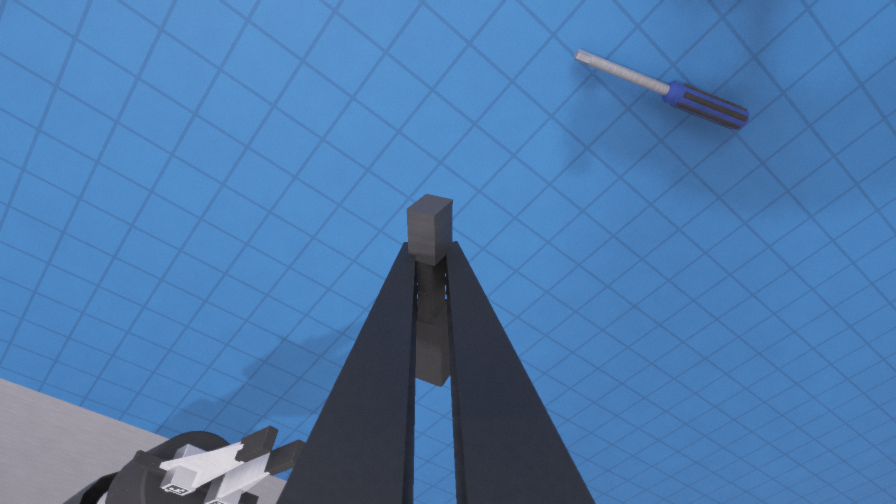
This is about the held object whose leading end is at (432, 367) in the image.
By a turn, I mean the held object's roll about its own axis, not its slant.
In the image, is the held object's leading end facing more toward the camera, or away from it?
away
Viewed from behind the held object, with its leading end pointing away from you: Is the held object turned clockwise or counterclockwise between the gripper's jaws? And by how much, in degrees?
29 degrees clockwise
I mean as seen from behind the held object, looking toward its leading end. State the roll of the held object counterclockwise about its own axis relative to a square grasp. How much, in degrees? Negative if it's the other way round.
-29
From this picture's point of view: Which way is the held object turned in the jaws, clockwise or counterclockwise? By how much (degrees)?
29 degrees clockwise
